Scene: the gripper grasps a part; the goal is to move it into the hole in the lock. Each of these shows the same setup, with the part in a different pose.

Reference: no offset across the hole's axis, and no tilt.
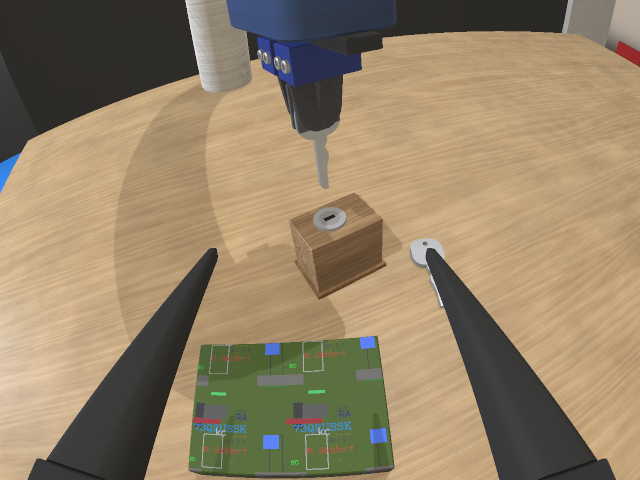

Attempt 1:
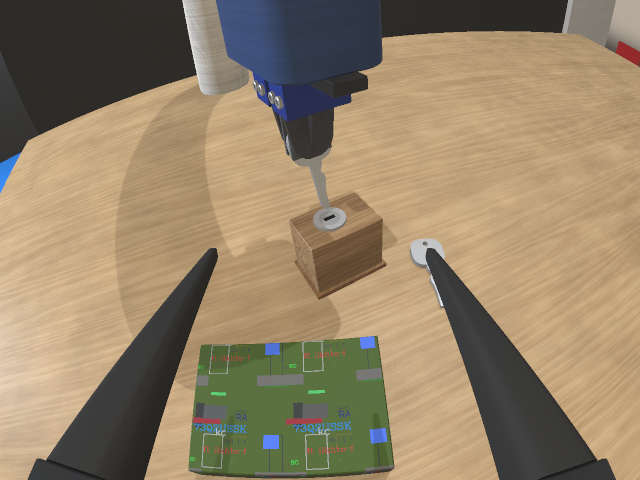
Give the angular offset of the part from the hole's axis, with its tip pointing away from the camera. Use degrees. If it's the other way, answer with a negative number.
-0.5
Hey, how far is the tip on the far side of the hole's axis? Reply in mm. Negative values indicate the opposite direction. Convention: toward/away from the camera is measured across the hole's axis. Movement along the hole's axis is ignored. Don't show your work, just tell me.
1.7
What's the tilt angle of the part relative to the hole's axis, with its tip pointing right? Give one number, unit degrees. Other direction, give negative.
7.2

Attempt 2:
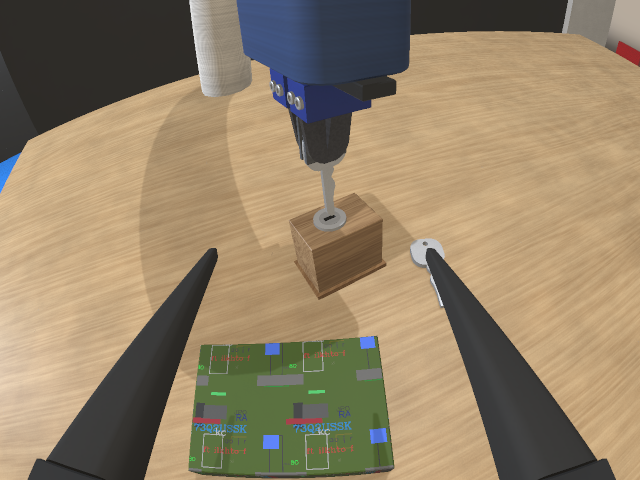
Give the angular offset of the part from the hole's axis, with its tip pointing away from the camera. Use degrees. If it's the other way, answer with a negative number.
0.0
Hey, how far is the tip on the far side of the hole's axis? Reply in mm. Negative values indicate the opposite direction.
-4.0
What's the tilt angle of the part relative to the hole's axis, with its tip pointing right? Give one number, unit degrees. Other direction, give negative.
0.0

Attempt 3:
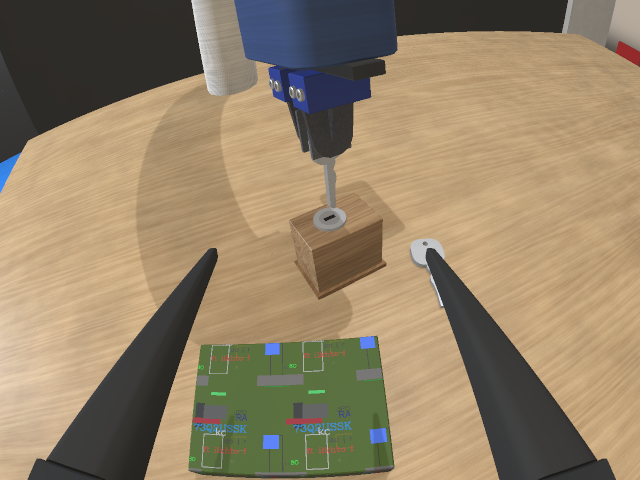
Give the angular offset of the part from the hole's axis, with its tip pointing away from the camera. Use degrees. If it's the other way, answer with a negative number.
-0.6
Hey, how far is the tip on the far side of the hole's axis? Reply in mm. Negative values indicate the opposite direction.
3.2
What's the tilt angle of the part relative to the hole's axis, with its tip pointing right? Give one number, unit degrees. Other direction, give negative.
-0.7
